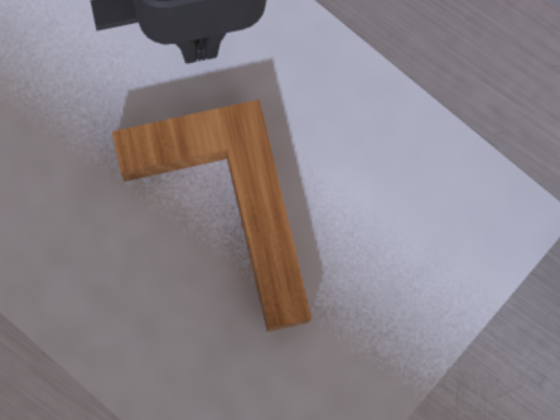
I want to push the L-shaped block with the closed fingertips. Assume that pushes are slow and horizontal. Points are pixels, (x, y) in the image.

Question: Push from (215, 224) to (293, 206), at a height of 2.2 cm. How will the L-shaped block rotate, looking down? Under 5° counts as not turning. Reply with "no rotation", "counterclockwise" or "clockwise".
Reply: counterclockwise
